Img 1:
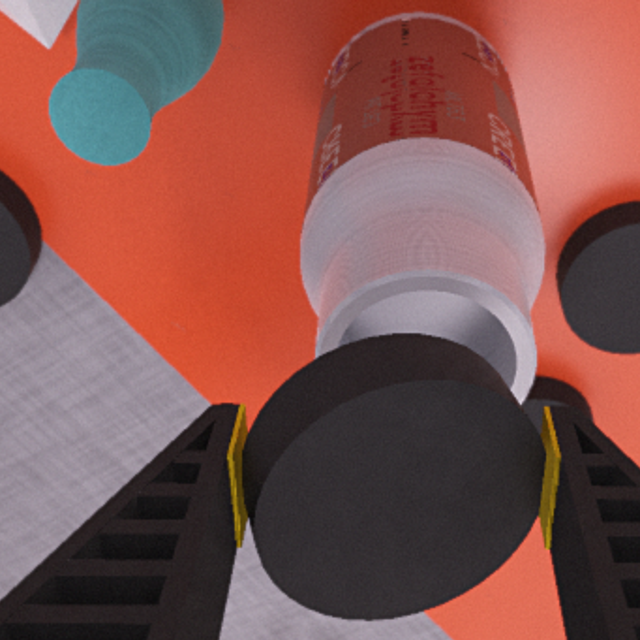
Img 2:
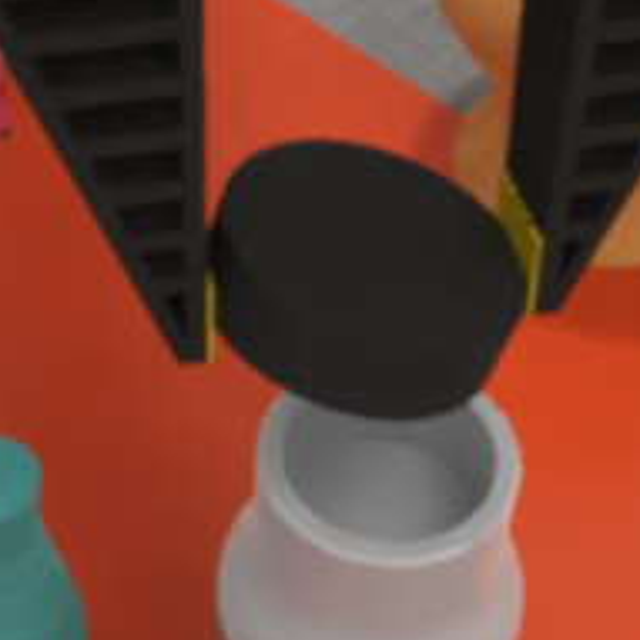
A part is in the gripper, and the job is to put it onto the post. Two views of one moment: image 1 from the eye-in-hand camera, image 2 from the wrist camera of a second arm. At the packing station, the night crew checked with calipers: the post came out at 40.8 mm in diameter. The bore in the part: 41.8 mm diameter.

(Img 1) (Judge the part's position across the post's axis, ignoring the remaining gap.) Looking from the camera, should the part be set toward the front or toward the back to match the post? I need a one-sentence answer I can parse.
It should be set toward the back.
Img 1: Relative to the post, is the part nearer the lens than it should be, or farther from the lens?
Nearer
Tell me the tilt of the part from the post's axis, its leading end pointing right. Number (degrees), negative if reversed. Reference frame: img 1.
-16
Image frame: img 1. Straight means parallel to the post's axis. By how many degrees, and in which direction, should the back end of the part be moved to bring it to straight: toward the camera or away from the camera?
4°, away from the camera
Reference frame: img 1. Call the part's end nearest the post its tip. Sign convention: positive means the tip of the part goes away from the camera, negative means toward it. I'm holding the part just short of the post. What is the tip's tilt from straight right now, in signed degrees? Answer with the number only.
4
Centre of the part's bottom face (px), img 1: (382, 458)
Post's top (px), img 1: (425, 368)
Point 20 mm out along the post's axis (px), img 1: (427, 440)
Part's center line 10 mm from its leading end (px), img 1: (400, 497)
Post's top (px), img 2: (388, 453)
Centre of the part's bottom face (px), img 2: (347, 309)
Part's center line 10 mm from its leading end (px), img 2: (370, 257)
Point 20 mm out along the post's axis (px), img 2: (400, 371)
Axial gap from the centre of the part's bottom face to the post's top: 29.9 mm
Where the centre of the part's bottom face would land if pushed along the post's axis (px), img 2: (334, 435)
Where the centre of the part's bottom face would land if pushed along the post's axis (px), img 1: (384, 346)
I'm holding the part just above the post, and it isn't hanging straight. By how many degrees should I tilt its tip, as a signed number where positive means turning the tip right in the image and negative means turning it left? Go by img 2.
14°
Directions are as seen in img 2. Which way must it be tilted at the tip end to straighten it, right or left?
right
